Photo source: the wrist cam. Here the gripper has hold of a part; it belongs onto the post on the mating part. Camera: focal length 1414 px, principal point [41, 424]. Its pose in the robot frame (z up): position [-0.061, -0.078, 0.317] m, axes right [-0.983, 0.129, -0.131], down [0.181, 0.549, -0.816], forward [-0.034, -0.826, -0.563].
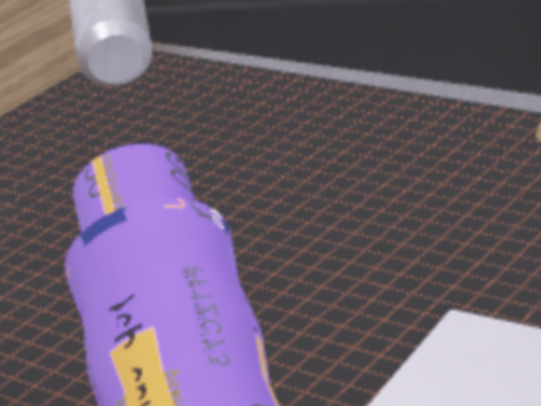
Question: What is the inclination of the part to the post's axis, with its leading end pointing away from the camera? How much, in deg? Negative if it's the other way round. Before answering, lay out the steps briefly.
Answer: Leading end at [129, 184]
30 mm back along its center line: [175, 360]
If it were straight, that would be at [152, 334]
The difference has a component of 33.3 px further from the camera
At about 5.71 px/mm, that's 33.3 / 5.71 = 5.8 mm
Its back end leans asin(5.8 / 30) = 11° that way, so its leading end points nearer to the camera
So: -11

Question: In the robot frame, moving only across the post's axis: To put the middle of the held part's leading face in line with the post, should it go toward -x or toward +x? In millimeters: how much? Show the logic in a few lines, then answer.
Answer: Move to the right ≈ 0.8 mm, along [-0.99, 0.12, 0.05]
Move further from the camera ≈ -2.8 mm, along [-0.07, -0.21, -0.97]
x: 0.8 × -0.99 + -2.8 × -0.07 = -0.6 mm
So: -x, 0.6 mm

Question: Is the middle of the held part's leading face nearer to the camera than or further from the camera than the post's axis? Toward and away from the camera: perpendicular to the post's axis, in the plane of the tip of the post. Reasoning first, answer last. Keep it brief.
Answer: Leading end at [129, 184], post at [115, 59]
Gap along the axis ≈ 26.4 mm
Pushed straight on, it lands at [112, 75]
Its miss has a component of 16.0 px further from the camera
Scale that way ≈ 5.74 px/mm
Offset = 16.0 / 5.74 = 2.8 mm
So: further

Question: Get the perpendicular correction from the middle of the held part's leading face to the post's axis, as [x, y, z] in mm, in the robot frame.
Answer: [-0.6, 0.7, 2.8]

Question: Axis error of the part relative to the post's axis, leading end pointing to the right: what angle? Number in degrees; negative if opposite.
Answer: -4

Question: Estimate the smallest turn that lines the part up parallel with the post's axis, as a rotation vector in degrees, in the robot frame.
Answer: [11, -2, -5]

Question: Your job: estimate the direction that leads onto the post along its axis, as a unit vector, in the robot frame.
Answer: [-0.10, -0.97, 0.22]

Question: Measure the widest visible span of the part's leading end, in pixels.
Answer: 115 px

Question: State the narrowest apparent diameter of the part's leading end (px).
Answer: 75 px

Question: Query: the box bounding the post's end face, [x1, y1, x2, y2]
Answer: [87, 34, 142, 82]

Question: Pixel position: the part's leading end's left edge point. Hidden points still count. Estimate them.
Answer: [73, 197]

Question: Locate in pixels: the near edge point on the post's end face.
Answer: [111, 35]

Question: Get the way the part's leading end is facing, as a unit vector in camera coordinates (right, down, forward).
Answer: [-0.16, -0.83, 0.53]

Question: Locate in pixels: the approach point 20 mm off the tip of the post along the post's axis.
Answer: [128, 139]

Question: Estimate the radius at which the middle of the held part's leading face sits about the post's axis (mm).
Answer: 2.9 mm
